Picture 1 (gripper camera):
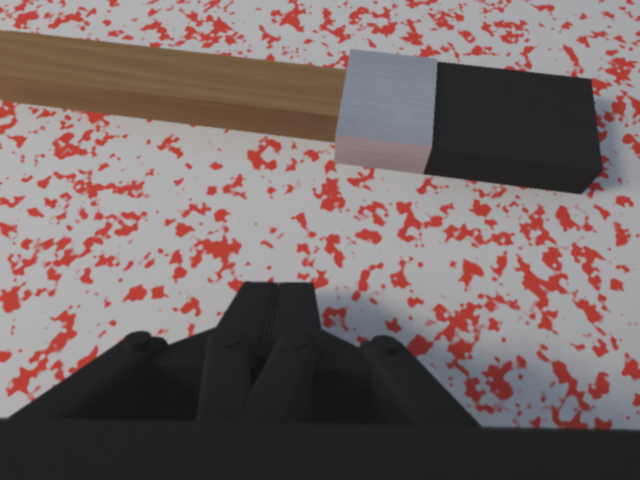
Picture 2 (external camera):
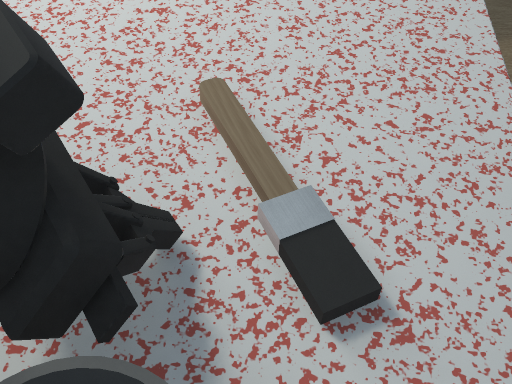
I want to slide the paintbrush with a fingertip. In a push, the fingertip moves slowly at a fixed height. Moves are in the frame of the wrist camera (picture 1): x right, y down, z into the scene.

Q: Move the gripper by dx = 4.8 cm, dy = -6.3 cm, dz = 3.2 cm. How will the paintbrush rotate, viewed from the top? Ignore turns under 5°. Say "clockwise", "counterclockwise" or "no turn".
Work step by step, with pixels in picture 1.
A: The push goes from (278, 307) to (448, 84).
In picture 1, it goes mostly up.
The center of mass is at (316, 103). Projected to the push's height, it's at (316, 98).
The push's line passes right of the center of mass.
Pushing up, right of the center of mass, turns it counterclockwise.
Answer: counterclockwise

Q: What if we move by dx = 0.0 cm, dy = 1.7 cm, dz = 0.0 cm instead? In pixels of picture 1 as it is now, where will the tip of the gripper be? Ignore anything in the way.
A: (278, 377)
